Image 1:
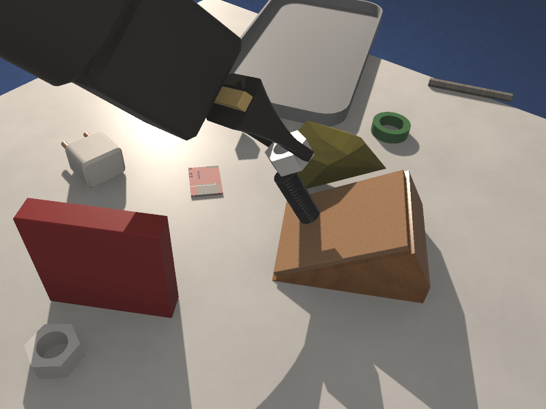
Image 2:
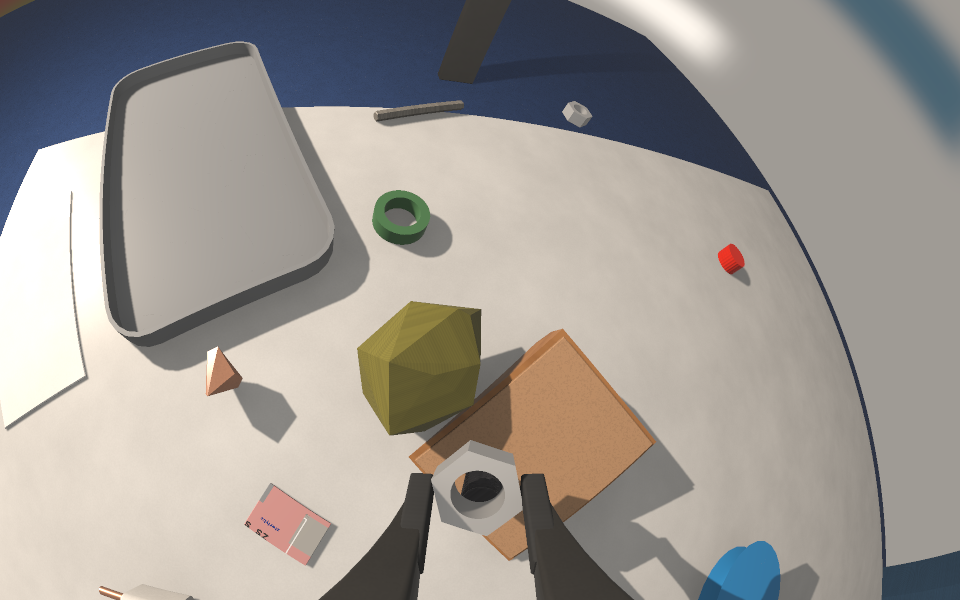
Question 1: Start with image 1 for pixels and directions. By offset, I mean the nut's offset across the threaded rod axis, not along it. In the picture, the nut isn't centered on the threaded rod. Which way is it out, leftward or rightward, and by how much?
Rightward, 9.7 mm
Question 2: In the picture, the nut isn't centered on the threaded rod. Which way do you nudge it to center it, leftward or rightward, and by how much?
Leftward, 9.7 mm
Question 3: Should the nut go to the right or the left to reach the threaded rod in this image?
The left
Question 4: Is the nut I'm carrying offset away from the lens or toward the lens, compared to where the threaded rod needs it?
It's offset away from the lens.
